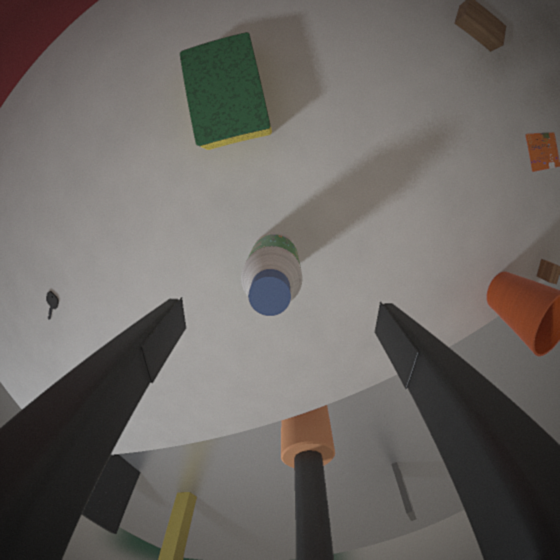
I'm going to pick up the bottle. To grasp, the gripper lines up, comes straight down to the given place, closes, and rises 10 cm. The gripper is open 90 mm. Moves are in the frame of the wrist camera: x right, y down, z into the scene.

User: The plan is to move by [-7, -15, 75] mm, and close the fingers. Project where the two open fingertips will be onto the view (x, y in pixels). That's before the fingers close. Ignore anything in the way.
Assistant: [210, 279] and [332, 282]

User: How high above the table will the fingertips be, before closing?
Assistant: 91 mm

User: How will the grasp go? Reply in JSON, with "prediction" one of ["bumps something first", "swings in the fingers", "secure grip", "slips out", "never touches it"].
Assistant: {"prediction": "secure grip"}

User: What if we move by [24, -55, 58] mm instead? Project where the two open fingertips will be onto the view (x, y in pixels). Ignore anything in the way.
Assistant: [249, 221] and [379, 226]

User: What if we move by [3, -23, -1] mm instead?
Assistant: [189, 263] and [384, 267]

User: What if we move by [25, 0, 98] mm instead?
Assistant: [255, 299] and [363, 300]

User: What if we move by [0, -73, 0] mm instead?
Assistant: [189, 163] and [371, 166]

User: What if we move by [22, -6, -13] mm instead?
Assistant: [222, 304] and [430, 306]

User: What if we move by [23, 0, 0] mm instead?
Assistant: [232, 314] and [419, 315]

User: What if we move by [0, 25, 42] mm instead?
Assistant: [208, 344] and [352, 347]

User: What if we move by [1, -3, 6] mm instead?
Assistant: [190, 304] and [374, 308]
